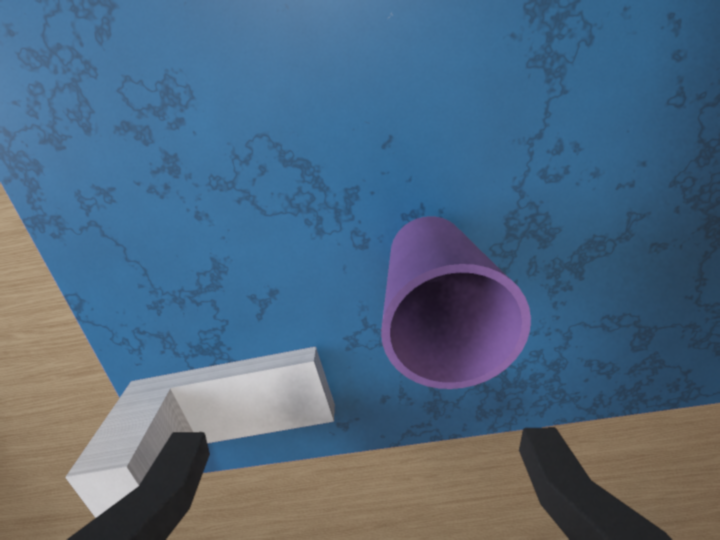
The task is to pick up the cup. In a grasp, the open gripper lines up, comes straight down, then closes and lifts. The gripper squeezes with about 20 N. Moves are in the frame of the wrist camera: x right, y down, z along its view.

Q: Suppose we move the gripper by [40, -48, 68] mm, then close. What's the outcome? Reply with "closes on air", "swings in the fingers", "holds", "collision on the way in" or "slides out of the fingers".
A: holds
